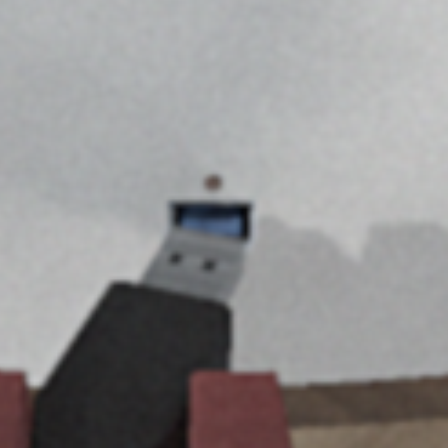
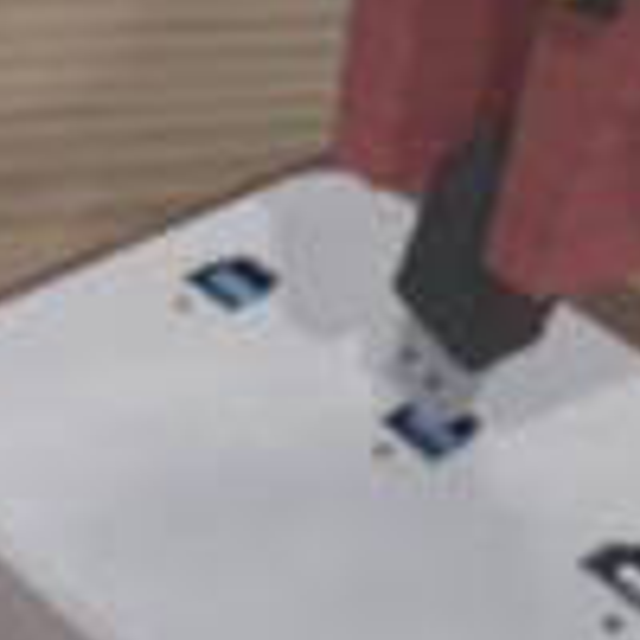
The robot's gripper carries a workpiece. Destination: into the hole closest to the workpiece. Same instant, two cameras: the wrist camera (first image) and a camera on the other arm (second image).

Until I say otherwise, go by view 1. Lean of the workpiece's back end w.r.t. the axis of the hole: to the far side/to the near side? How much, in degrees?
near side, 2.5 degrees
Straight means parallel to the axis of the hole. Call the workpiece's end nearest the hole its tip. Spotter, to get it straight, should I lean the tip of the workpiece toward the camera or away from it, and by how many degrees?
Toward the camera, 2.5°
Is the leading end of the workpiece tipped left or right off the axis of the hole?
right
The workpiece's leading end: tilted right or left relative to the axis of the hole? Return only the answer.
right
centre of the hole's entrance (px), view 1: [211, 231]
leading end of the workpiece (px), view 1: [209, 258]
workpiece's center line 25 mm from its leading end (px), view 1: [123, 410]
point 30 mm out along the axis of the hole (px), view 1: [227, 424]
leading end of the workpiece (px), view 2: [436, 387]
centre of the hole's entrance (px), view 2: [433, 424]
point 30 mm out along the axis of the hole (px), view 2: [438, 171]
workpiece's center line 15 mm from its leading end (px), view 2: [473, 295]
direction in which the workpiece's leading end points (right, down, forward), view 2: [-0.27, 0.63, 0.72]
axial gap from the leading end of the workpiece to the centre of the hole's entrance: 5.2 mm
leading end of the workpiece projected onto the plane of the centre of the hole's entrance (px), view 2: [435, 428]
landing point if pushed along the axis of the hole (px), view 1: [206, 230]
